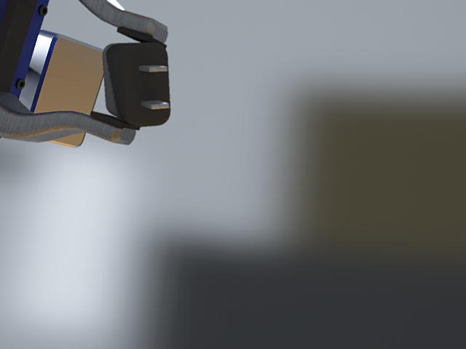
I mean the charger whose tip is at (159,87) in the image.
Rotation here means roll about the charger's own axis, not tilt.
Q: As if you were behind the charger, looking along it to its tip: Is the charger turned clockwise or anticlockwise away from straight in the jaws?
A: clockwise
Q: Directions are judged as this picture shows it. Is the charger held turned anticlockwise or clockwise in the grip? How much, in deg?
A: 21.5 degrees anticlockwise
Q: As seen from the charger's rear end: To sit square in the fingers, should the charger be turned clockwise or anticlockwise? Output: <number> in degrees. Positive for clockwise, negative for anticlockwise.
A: -21.5
